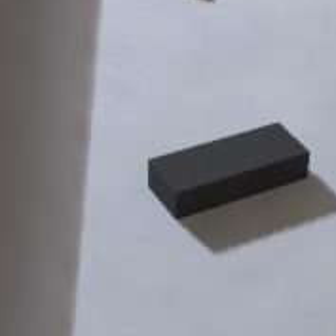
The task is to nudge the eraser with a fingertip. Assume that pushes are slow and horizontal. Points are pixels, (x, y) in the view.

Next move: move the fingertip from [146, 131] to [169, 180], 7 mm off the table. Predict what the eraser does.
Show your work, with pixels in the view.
In the view, it goes mostly down.
The center of mass is at [229, 169].
The push's line passes left of the center of mass.
Pushing down, left of the center of mass, turns it counterclockwise.
Answer: It slides, and turns counterclockwise by about 25° (seen from above).
